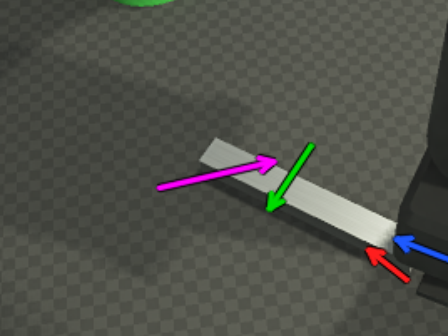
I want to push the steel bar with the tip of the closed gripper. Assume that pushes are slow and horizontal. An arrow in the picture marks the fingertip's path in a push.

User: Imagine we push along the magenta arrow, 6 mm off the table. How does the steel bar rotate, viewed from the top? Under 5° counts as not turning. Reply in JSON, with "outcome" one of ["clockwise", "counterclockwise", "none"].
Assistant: {"outcome": "clockwise"}
